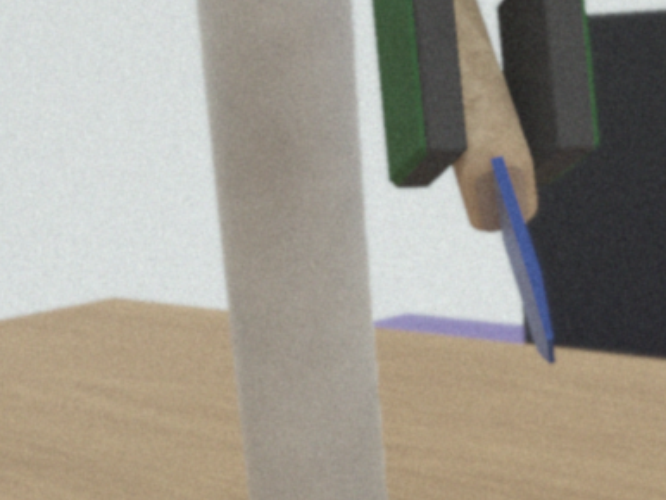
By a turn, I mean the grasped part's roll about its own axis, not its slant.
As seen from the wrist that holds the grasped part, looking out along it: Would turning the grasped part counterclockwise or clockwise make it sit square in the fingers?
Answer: Counterclockwise
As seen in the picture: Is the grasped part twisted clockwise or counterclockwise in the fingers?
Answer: Counterclockwise
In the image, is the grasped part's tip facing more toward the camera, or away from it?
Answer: Toward
